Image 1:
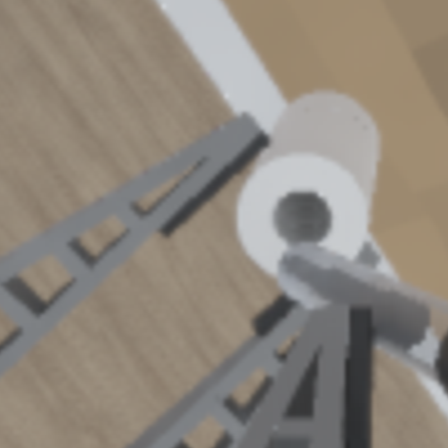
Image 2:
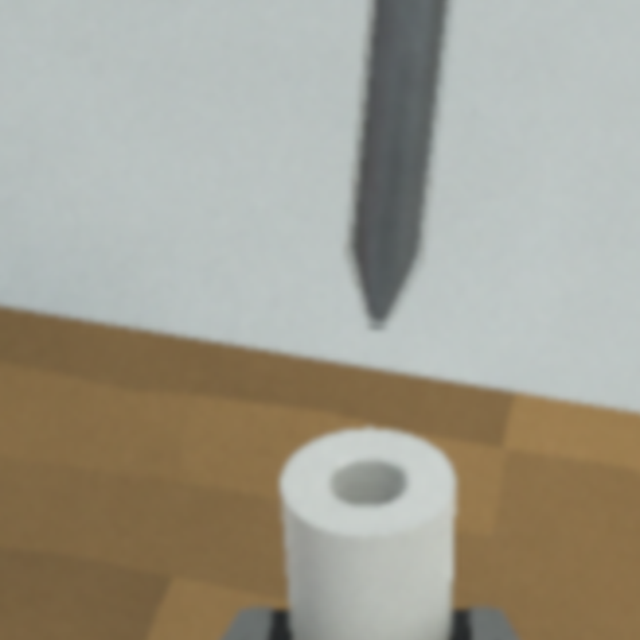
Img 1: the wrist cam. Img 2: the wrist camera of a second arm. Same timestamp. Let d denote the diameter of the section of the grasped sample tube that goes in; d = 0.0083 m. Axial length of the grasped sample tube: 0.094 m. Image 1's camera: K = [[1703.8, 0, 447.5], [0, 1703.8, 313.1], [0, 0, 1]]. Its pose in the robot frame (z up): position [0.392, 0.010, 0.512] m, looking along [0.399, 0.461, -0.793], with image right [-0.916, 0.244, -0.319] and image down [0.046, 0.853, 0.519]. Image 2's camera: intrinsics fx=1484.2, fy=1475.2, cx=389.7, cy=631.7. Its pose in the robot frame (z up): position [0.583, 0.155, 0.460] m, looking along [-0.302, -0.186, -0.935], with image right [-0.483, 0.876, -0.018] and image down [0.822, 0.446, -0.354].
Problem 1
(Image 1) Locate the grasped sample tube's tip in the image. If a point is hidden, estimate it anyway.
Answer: (293, 265)
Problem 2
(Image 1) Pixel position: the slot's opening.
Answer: (302, 219)
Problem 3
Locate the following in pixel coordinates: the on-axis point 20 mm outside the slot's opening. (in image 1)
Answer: (292, 251)
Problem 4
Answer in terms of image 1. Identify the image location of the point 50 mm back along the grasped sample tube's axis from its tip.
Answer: (395, 317)
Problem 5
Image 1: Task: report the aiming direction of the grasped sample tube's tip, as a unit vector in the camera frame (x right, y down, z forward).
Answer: [-0.32, -0.15, 0.94]
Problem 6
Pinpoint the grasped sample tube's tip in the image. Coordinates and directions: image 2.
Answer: (377, 327)
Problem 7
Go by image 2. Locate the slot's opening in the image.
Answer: (367, 480)
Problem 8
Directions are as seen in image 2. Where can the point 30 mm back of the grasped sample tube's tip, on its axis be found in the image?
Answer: (408, 27)
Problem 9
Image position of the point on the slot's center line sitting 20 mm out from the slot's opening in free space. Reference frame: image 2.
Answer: (364, 334)
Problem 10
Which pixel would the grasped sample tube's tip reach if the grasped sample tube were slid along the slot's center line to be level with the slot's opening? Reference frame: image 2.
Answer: (379, 485)
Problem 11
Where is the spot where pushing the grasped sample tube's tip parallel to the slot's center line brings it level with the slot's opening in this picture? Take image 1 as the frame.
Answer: (303, 229)
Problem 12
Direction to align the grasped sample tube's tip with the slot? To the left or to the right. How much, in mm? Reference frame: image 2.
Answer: Left, 1.3 mm
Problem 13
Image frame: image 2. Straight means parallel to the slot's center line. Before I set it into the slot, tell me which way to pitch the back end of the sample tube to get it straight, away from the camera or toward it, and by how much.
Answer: Toward the camera by 18°
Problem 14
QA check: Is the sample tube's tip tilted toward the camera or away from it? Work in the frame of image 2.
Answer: The tip is tilted 18° toward the camera.
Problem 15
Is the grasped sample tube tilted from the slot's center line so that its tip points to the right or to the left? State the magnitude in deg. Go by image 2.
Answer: Left, 7°
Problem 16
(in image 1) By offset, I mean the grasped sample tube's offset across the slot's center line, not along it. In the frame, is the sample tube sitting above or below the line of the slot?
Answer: Below
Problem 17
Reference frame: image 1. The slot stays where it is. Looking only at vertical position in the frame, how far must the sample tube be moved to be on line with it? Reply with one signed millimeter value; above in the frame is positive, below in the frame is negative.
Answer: +1.7 mm
